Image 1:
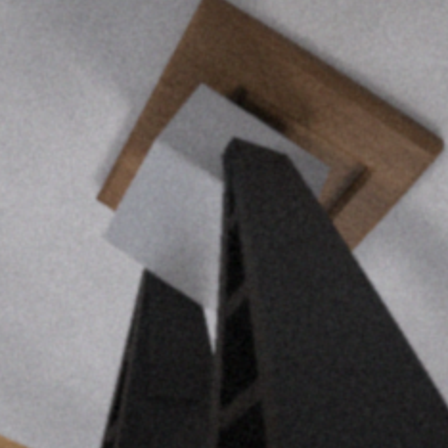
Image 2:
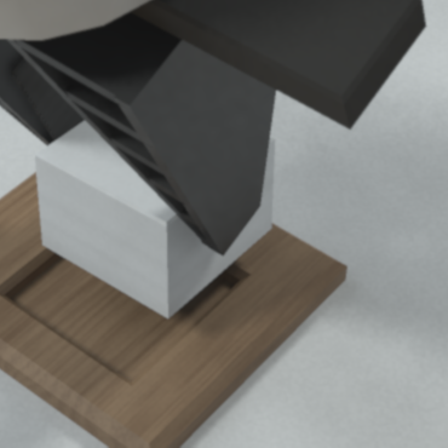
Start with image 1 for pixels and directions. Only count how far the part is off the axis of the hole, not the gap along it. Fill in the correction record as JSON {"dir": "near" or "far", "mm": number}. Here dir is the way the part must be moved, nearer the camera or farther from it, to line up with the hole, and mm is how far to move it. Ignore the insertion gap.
{"dir": "far", "mm": 2.6}
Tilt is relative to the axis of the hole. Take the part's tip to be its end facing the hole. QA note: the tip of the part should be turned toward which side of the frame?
Left
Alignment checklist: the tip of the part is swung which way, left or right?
right
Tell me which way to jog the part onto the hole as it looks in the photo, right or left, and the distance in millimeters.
Right, 7.0 millimeters
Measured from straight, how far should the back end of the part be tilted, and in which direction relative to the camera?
3°, toward the camera
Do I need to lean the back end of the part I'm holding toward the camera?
Yes.
